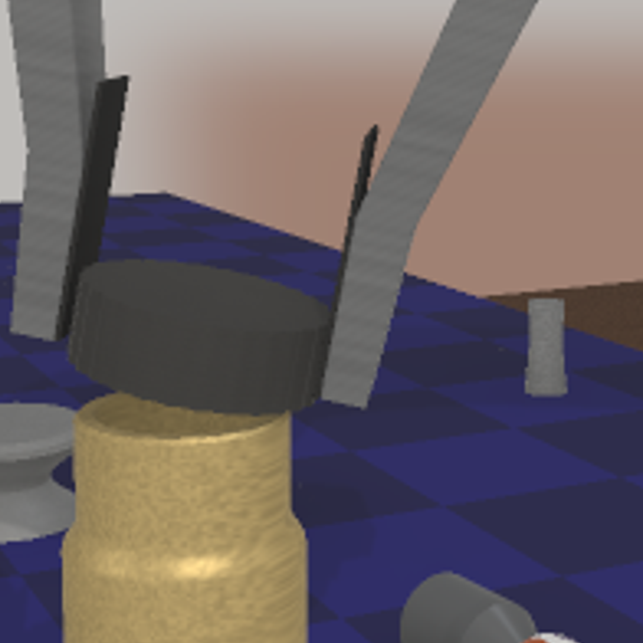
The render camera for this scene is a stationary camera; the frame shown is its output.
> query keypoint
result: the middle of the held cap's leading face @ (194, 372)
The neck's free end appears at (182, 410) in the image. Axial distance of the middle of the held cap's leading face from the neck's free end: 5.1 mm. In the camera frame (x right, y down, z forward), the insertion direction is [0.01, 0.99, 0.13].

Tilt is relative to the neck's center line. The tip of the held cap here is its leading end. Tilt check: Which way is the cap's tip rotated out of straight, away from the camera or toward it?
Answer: The tip is rotated 3° away from the camera.
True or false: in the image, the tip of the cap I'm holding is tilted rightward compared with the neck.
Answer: False
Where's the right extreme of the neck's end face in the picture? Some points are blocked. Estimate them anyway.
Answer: (285, 406)
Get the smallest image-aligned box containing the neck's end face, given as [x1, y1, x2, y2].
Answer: [77, 384, 284, 438]
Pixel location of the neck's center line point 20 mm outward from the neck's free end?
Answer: (179, 287)
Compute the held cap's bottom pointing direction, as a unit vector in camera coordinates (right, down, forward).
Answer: [-0.19, 0.97, 0.15]
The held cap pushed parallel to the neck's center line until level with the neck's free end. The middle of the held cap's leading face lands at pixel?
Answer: (194, 402)
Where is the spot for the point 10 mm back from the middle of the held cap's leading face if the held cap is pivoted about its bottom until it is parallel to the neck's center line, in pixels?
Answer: (193, 311)
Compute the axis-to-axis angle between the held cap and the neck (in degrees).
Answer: 11°
